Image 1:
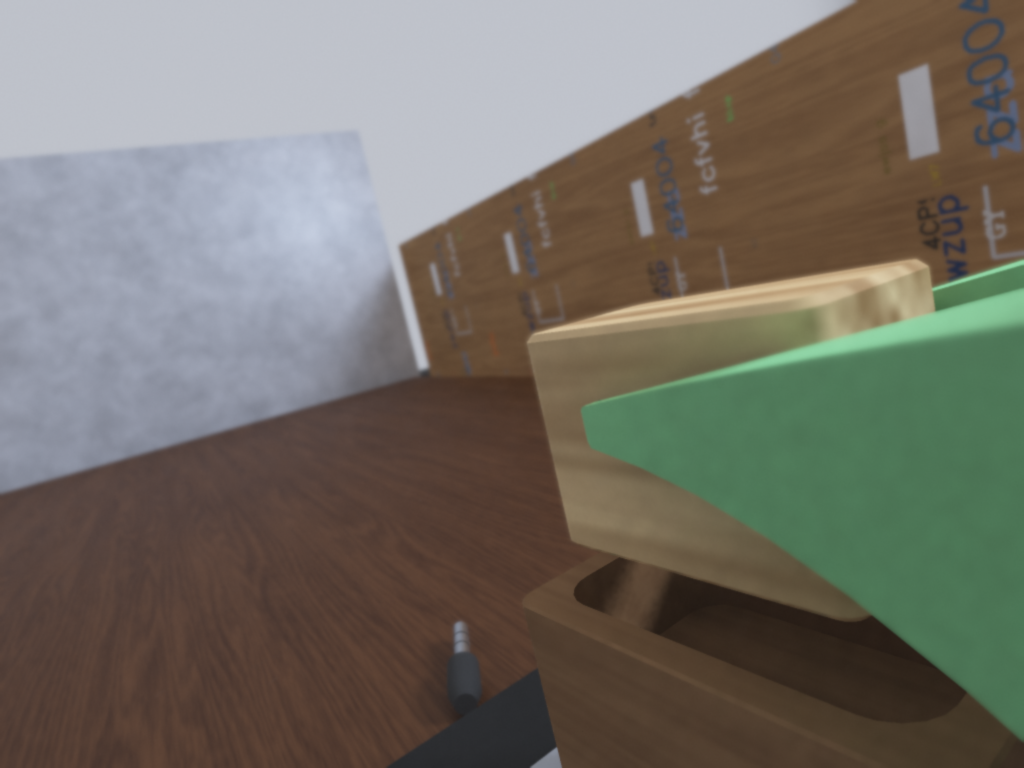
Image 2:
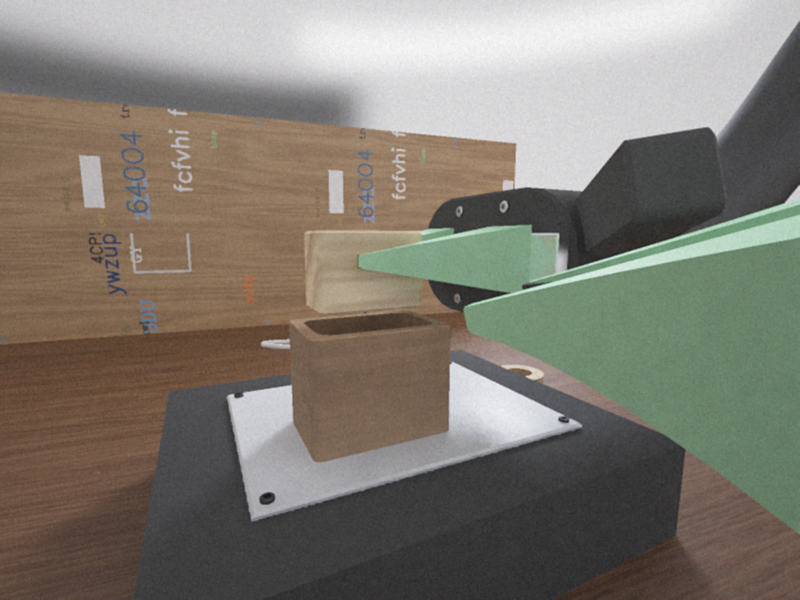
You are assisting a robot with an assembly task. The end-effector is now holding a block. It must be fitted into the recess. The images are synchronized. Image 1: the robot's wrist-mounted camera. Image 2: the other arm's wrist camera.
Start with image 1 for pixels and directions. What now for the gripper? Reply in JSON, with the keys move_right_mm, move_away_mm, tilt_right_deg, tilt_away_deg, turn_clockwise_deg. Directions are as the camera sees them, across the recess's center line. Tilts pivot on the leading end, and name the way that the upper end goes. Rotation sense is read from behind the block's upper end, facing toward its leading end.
{"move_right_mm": 2.2, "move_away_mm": -0.6, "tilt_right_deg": 0, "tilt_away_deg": 0, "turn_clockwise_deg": 0}
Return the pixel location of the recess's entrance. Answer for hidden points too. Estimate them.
x=769, y=588
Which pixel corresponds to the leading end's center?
x=742, y=537
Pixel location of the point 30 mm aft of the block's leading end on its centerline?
x=701, y=314
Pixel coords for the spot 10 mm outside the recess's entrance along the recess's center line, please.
x=756, y=516
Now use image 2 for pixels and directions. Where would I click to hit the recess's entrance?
x=368, y=322
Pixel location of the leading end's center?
x=364, y=307
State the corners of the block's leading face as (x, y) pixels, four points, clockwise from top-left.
x=307, y=306, x=396, y=300, x=421, y=307, x=323, y=315
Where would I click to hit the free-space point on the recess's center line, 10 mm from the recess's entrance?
x=367, y=299
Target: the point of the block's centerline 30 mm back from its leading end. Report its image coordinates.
x=362, y=235
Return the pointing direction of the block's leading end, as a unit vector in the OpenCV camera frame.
[0.00, 0.99, 0.15]
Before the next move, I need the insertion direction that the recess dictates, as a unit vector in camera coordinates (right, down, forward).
[0.00, 0.99, 0.15]
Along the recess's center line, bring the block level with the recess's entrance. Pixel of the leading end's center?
x=364, y=323
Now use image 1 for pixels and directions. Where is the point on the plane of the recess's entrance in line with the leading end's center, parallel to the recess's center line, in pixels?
x=752, y=586
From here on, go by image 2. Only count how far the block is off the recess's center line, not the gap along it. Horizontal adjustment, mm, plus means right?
1.6 mm
